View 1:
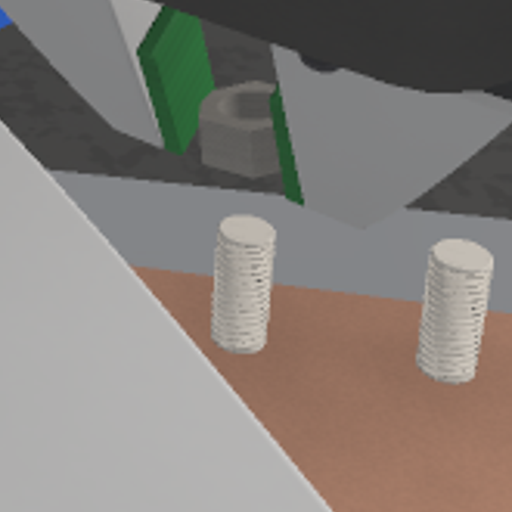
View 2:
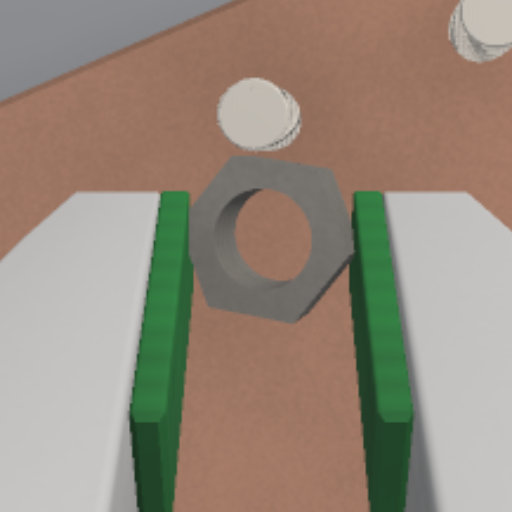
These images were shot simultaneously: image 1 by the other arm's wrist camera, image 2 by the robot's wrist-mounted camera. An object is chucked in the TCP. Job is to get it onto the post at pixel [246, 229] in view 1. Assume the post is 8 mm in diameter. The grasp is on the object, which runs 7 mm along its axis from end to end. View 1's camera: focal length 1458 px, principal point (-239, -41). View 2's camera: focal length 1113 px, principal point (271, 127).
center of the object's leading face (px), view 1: (256, 152)
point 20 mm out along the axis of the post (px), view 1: (256, 106)
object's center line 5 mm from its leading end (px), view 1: (253, 117)
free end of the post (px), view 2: (252, 114)
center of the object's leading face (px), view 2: (280, 233)
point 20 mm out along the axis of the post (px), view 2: (227, 106)
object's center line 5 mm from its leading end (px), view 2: (267, 237)
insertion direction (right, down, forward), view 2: [0.10, 0.02, 0.99]
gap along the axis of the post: 20 mm
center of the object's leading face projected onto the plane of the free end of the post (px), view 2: (297, 219)
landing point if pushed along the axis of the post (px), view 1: (245, 279)
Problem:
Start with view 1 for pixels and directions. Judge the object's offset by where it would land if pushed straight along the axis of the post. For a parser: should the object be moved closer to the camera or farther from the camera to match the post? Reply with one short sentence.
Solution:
It should be moved farther from the camera.
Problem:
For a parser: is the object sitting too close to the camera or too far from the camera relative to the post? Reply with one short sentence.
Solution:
It is too close to the camera.
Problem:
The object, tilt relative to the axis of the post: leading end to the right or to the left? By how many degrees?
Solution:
right, 7°
